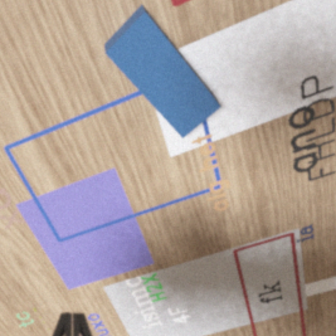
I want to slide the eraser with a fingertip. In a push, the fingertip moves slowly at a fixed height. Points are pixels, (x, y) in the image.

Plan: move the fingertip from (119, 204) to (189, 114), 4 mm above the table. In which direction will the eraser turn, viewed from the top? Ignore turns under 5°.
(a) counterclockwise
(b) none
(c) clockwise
a
